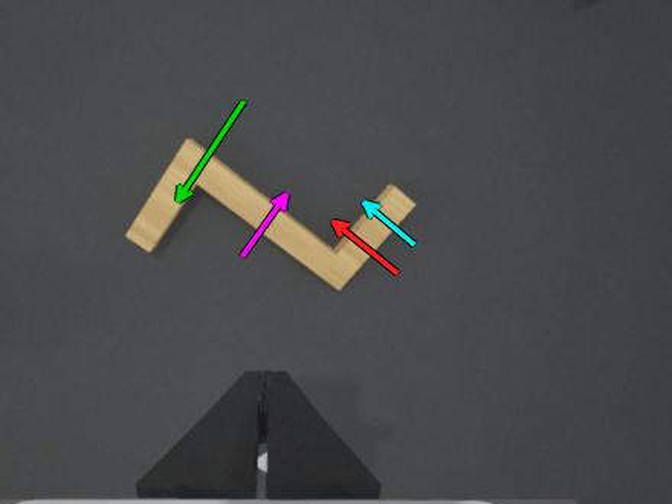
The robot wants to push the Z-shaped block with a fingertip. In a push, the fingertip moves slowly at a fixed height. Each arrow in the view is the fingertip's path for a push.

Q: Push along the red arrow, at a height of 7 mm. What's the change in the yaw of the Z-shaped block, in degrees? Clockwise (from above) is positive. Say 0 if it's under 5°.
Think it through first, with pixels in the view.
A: The push goes from (396, 272) to (334, 222).
In the view, it goes mostly left.
The center of mass is at (268, 218).
The push's line passes above the center of mass.
Pushing left, above the center of mass, turns it counterclockwise.
Answer: -9
